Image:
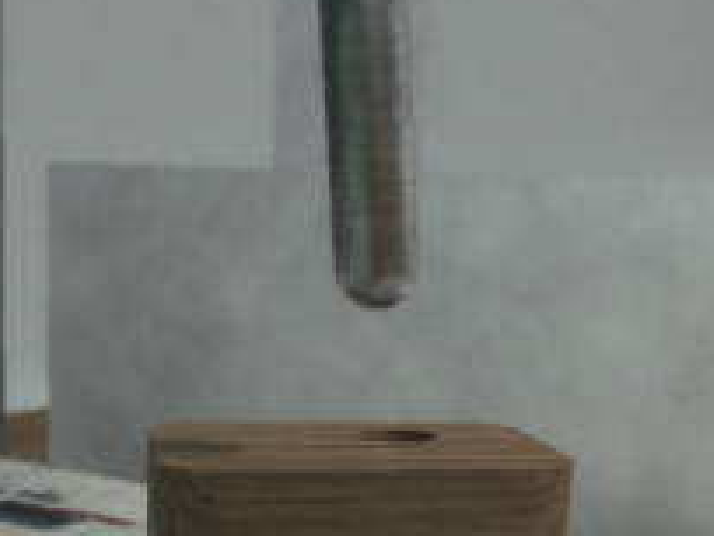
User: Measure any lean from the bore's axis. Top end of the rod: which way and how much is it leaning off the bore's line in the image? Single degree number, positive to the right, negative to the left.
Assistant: -5°

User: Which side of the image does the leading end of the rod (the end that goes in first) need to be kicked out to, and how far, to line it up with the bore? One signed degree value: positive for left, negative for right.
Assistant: 5°

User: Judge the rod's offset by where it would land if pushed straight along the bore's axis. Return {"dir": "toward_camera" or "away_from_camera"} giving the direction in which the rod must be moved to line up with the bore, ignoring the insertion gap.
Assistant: {"dir": "away_from_camera"}

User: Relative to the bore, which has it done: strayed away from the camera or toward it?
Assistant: toward

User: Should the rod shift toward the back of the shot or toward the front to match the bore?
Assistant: Toward the back

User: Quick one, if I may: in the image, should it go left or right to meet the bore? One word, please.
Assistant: right
